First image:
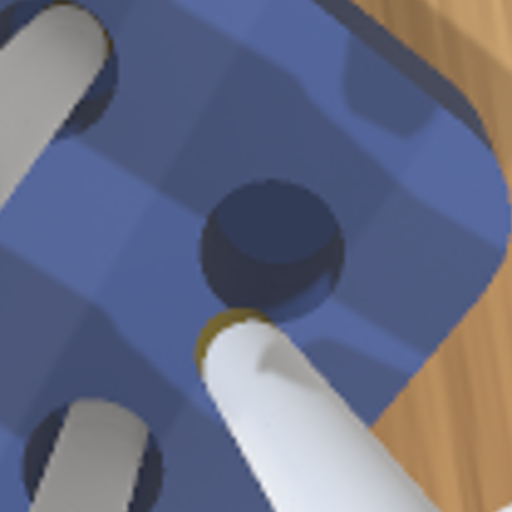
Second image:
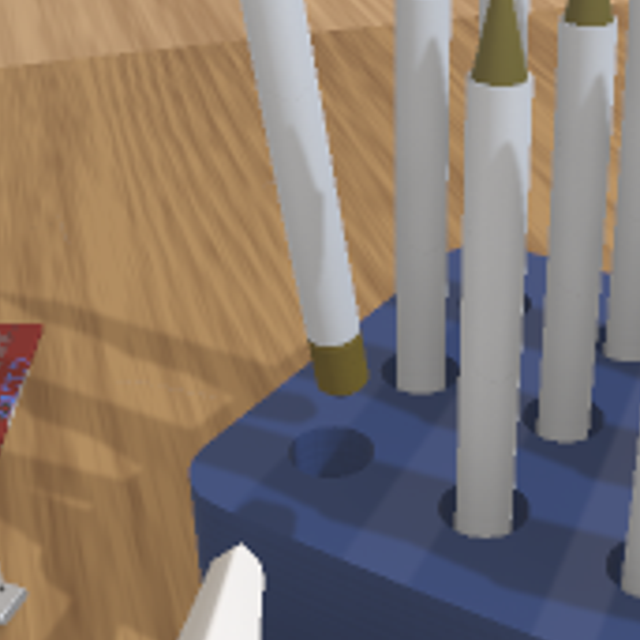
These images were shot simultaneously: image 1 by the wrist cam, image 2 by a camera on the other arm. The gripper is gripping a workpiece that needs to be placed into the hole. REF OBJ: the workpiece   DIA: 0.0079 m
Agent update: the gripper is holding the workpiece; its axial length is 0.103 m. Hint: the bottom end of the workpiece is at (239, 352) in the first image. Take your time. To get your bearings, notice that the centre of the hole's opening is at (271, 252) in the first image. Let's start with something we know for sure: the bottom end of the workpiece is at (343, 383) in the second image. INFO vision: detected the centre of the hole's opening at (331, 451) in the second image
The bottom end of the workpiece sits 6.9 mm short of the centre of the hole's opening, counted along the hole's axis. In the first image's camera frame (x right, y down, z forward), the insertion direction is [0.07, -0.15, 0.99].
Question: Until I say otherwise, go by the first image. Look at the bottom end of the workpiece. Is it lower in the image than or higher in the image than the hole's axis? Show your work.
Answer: Leading end at (239, 352), hole at (271, 252)
Gap along the axis ≈ 6.9 mm
Pushed straight in, it lands at (242, 333)
Its miss has a component of 82.3 px down in the image
Scale that way ≈ 11.21 px/mm
Offset = 82.3 / 11.21 = 7.3 mm
=> Lower
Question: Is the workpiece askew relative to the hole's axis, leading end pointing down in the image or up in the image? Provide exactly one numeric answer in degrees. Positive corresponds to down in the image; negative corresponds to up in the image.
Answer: 6
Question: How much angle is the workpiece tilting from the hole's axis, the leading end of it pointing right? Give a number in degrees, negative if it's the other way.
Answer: -8
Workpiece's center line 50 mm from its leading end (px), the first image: (313, 457)
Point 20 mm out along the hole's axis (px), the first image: (265, 300)
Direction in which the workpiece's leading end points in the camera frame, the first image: [-0.06, -0.05, 1.00]
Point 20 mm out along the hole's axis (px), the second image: (327, 335)
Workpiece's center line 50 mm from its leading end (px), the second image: (287, 85)
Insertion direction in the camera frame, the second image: [0.00, 0.92, 0.39]
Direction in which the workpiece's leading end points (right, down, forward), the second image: [0.13, 0.86, 0.49]
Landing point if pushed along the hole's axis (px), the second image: (344, 421)
